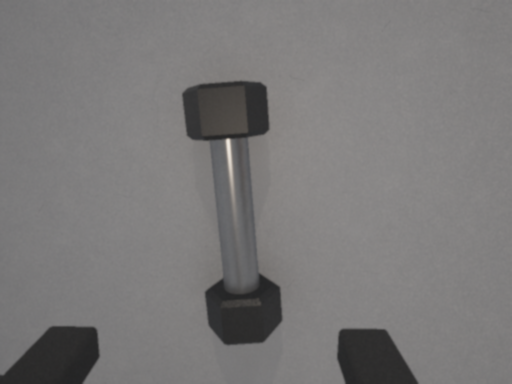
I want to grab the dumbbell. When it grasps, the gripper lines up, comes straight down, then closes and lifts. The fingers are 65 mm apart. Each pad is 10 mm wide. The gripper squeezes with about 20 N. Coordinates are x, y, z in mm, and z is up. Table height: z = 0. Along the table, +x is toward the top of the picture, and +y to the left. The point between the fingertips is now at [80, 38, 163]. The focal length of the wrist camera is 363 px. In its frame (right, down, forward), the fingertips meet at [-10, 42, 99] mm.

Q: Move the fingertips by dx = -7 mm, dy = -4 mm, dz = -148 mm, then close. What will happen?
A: It's held firmly, and lifts cleanly.

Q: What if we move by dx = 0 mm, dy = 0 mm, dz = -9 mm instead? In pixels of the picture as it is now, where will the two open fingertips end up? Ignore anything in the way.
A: [111, 325] and [331, 327]
